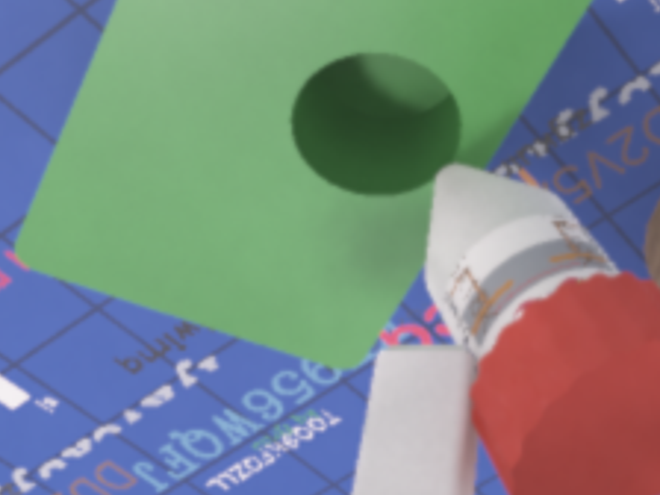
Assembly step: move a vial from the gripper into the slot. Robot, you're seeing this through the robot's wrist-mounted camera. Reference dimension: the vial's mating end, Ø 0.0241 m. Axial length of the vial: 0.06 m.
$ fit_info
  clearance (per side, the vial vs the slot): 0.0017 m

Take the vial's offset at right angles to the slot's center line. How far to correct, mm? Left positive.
13 mm
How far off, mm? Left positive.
-13 mm
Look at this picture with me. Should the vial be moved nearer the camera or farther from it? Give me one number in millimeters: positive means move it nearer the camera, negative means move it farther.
+8 mm
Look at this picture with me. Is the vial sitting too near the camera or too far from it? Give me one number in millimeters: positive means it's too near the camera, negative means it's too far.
-8 mm
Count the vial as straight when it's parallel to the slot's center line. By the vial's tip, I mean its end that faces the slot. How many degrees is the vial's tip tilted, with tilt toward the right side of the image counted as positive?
-20.7°
